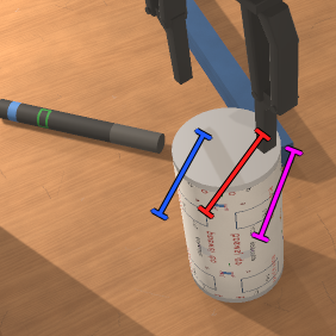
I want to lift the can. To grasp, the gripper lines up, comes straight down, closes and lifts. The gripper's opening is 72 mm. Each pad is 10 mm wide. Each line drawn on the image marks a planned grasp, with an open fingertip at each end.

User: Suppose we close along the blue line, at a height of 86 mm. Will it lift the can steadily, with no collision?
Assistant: No.
